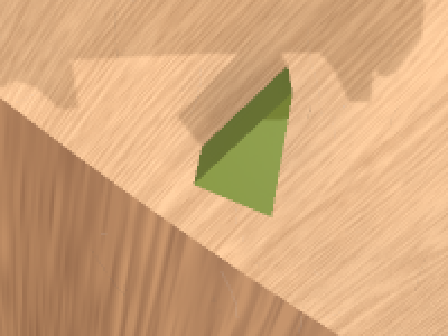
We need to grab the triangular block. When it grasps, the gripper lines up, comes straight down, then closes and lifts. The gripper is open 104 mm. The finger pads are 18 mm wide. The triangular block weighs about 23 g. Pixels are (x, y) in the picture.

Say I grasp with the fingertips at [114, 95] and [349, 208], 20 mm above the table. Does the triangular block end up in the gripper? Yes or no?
Yes
